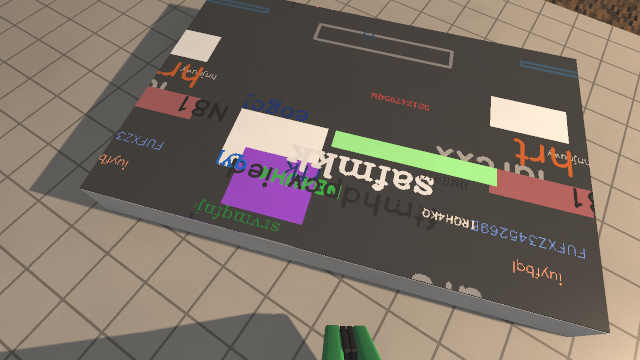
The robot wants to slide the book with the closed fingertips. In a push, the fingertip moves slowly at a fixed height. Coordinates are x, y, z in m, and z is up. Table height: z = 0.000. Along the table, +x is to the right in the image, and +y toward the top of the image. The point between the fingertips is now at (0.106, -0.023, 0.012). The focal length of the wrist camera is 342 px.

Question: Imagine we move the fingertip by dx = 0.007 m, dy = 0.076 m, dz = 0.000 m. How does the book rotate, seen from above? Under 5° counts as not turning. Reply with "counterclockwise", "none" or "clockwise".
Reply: none
